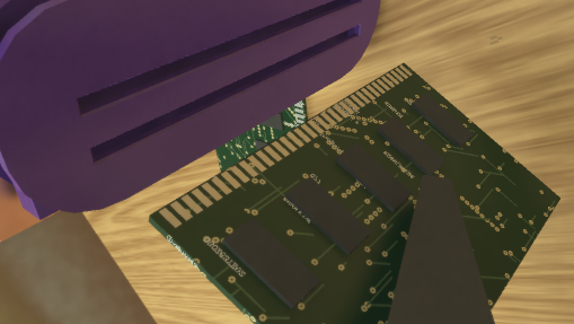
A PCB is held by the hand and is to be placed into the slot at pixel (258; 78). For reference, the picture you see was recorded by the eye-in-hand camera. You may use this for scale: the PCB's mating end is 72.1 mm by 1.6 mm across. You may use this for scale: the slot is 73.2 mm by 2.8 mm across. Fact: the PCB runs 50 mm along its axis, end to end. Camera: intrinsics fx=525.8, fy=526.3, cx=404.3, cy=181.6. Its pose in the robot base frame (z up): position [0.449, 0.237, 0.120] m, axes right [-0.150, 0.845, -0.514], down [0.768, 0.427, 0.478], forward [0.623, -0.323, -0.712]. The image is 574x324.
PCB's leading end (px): [306, 122]
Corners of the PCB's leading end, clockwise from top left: [156, 209], [400, 64], [397, 68], [155, 215]
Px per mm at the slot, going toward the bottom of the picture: 4.8
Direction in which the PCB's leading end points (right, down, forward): [-0.74, -0.66, 0.10]
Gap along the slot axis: 15.2 mm
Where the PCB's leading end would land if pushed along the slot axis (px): [248, 93]
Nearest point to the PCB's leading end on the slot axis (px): [316, 106]
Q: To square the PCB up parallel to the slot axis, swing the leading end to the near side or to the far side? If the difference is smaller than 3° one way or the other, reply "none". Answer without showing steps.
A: Far side
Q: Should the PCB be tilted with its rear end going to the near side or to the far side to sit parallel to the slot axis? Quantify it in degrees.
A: 12° to the near side
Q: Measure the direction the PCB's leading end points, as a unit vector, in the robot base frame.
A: [-0.34, -0.94, -0.01]
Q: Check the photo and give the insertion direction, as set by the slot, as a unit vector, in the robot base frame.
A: [0.00, -1.00, 0.00]
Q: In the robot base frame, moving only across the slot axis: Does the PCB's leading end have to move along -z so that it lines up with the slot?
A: Yes
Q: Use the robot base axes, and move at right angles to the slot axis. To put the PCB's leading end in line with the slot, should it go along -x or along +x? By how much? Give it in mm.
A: 2.3 mm -x
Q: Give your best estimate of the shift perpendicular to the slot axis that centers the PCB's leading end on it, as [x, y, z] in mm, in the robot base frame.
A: [-2.3, 0.0, -3.0]
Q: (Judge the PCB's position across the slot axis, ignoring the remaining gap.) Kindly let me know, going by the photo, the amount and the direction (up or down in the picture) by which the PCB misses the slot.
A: Down, 3.7 mm
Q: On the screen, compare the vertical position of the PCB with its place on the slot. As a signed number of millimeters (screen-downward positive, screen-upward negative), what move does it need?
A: -3.7 mm
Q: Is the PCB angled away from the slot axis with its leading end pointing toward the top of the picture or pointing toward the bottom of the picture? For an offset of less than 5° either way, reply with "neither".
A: Up
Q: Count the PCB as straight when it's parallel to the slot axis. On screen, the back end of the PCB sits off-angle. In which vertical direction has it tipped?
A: Down
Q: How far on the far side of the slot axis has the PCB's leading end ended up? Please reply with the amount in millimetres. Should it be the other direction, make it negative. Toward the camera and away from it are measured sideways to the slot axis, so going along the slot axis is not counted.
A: -0.9
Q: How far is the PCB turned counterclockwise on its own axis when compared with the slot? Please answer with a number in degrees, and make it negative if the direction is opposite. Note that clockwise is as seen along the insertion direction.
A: 0
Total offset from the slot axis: 3.8 mm
